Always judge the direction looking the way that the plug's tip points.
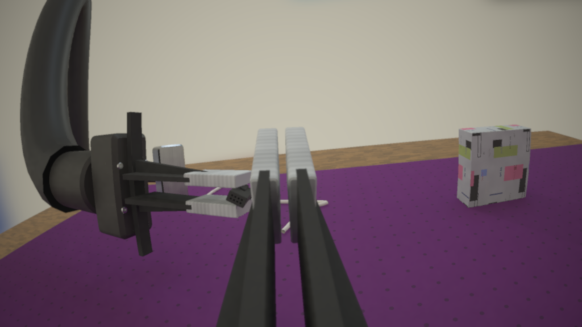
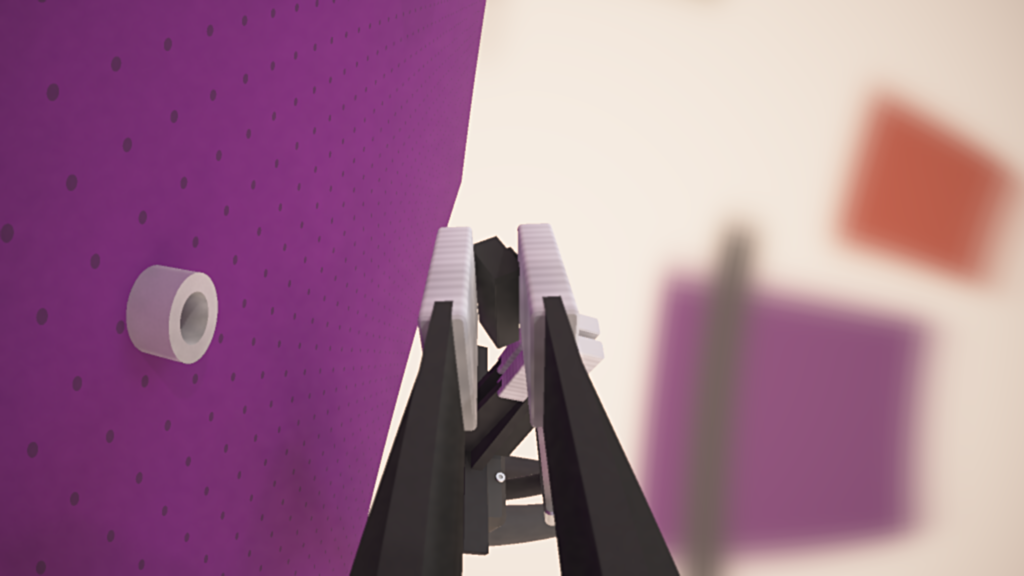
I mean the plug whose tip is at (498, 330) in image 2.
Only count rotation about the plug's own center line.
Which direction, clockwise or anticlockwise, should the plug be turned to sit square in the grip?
clockwise
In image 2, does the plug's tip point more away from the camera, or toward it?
away
